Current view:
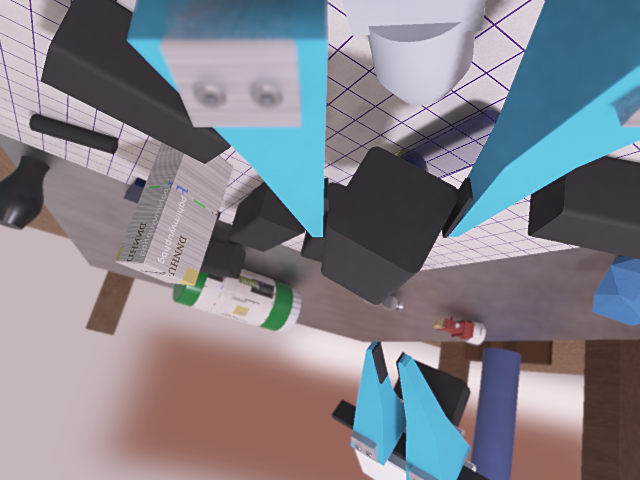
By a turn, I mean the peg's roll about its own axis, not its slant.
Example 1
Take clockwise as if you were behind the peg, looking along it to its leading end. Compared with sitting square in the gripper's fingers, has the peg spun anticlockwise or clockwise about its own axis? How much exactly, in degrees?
Clockwise, 30°

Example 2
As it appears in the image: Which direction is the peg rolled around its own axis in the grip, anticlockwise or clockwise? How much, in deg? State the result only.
Clockwise, 30°

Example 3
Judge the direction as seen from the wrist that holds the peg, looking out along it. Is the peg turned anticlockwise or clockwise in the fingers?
Clockwise

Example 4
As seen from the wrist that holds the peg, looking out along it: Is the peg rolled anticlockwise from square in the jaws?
No
